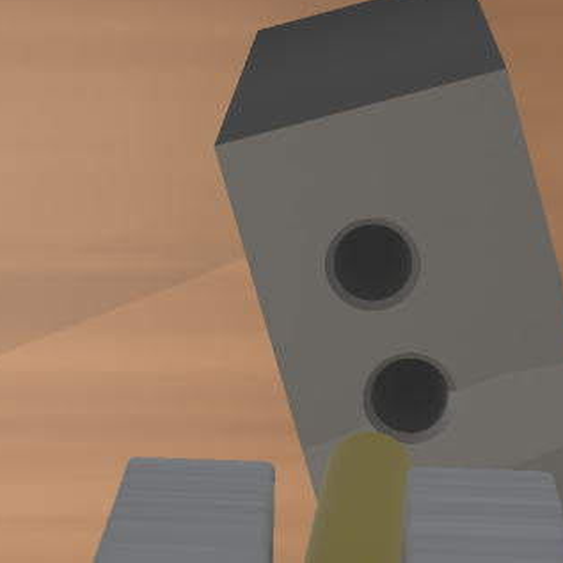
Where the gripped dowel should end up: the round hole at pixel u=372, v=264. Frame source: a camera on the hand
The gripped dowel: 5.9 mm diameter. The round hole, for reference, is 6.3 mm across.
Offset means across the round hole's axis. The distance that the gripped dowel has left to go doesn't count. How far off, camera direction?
7 mm too far from the camera.

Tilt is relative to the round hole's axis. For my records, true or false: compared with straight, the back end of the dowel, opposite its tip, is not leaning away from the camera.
True

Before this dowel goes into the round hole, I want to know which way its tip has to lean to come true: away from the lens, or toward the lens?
Toward the lens

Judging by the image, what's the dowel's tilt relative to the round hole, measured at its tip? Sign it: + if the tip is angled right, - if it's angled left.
2°

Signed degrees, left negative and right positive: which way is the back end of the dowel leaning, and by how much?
-2°
